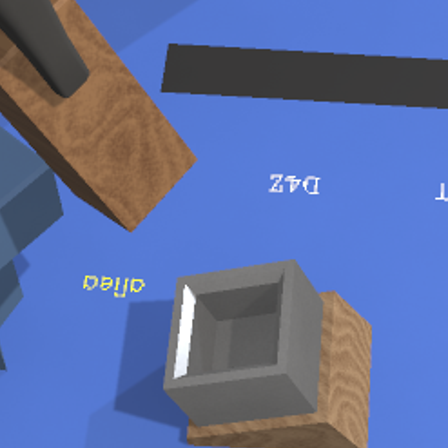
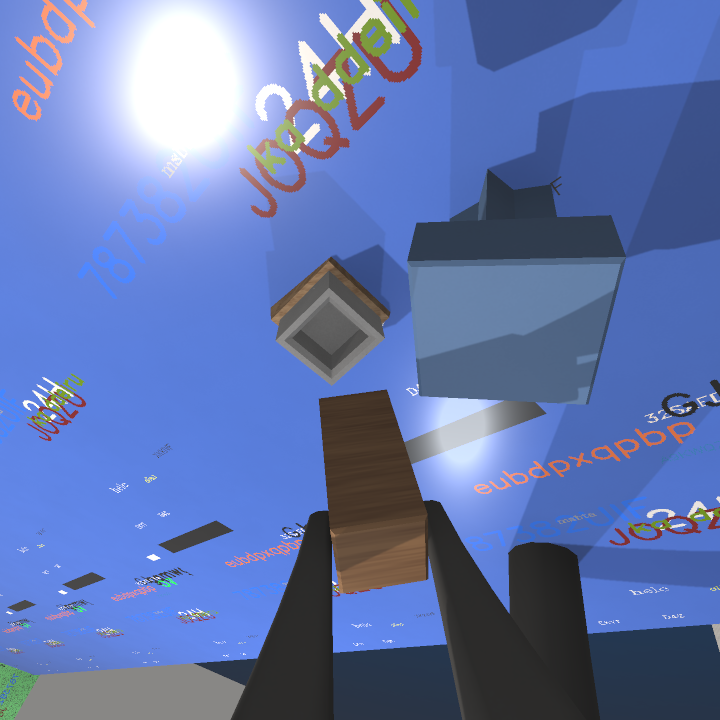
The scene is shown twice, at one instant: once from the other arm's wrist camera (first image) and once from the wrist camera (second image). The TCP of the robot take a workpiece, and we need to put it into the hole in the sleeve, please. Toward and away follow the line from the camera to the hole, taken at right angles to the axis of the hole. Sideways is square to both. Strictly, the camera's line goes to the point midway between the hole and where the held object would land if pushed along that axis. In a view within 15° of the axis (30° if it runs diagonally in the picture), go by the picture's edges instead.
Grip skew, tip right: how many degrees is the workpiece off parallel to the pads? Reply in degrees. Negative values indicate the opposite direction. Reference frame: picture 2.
-3.9

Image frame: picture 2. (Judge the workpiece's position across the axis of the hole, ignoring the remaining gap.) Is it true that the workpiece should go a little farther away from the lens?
No

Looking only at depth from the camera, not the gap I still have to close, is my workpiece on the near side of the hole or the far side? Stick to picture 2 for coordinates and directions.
It's on the far side.

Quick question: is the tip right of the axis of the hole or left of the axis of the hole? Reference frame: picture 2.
Right

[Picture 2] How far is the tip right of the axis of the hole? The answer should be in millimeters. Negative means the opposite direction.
+7

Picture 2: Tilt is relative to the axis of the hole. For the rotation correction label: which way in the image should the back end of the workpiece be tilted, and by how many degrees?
Left, 3.9°

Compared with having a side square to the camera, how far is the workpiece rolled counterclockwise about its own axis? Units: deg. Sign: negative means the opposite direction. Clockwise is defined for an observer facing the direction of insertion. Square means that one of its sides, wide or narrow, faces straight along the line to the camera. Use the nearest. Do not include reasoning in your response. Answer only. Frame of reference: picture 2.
-4.3

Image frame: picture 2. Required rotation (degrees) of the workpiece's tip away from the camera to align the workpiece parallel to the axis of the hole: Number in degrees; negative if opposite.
-0.9
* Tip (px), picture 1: (137, 180)
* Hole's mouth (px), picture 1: (229, 323)
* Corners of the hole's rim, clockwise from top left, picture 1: (192, 290), (275, 277), (269, 358), (182, 369)
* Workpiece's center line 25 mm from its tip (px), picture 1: (74, 104)
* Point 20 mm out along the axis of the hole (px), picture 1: (193, 278)
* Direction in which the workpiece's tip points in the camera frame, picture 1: [0.39, 0.56, 0.73]
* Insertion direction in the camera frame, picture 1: [0.34, 0.54, 0.77]
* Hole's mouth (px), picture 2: (330, 339)
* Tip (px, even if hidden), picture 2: (355, 420)
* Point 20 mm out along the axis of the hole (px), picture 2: (330, 365)
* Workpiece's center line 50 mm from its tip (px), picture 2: (382, 555)
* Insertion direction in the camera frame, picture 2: [-0.05, -0.48, 0.87]
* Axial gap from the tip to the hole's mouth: 46 mm
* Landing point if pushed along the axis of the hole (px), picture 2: (349, 349)
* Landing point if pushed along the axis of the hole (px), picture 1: (225, 292)

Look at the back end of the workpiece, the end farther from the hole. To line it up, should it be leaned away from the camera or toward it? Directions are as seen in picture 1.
Toward it

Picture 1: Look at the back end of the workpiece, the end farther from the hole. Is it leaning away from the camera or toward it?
Away
